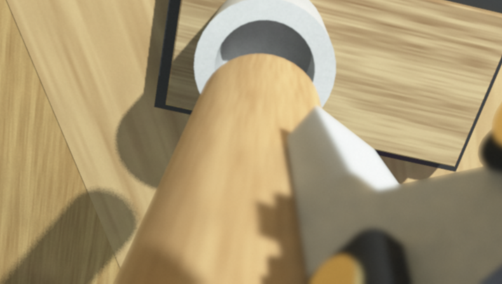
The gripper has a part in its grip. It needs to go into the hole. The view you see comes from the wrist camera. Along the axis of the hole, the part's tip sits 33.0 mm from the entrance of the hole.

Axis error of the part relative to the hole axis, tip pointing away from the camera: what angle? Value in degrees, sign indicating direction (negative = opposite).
0.3
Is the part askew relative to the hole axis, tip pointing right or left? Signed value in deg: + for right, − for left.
-0.2
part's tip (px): [259, 113]
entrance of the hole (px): [264, 70]
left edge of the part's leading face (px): [198, 106]
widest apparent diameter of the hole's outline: 100 px
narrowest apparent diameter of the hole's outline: 96 px
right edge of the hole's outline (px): [314, 76]
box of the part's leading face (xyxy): [198, 53, 320, 167]
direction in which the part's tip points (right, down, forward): [0.03, -0.39, 0.92]
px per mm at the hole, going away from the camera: 3.5
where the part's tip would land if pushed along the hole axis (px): [264, 69]
